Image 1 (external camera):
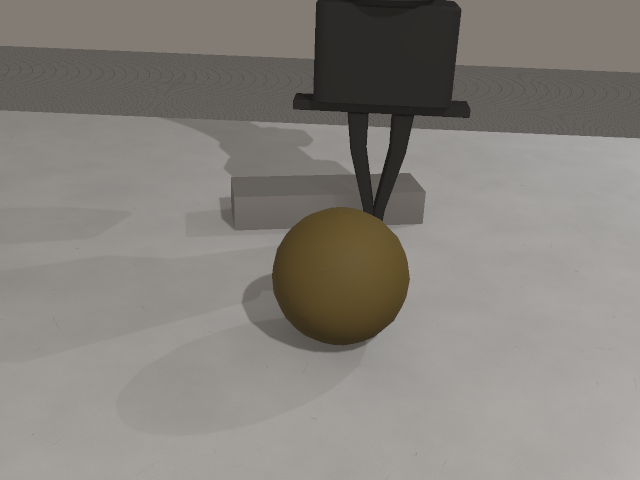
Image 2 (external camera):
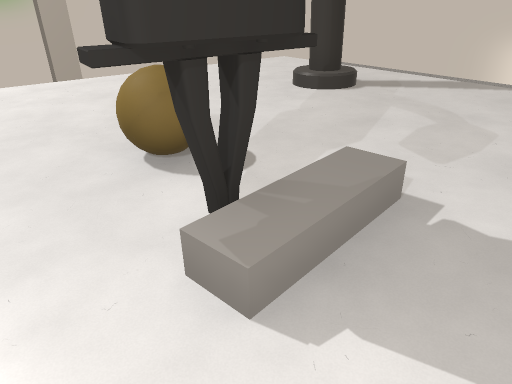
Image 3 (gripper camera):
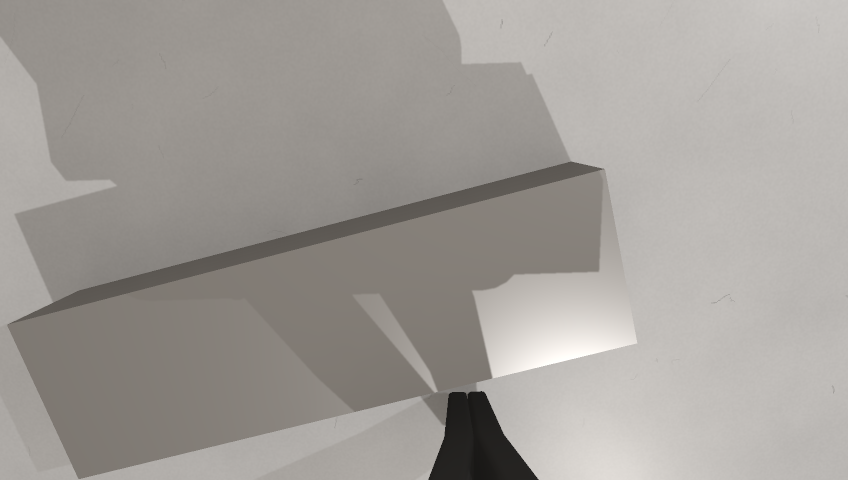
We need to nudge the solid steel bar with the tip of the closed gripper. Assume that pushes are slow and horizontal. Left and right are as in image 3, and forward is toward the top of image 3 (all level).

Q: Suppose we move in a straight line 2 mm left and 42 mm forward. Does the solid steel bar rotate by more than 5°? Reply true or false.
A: true

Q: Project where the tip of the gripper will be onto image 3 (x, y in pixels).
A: (462, 264)

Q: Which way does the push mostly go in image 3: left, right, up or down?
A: up

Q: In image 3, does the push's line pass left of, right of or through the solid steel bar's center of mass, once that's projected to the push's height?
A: Right of it

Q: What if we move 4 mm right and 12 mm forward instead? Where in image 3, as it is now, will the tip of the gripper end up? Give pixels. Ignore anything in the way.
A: (483, 376)

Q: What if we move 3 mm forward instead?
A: (467, 408)

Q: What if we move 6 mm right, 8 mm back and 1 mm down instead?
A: (488, 442)
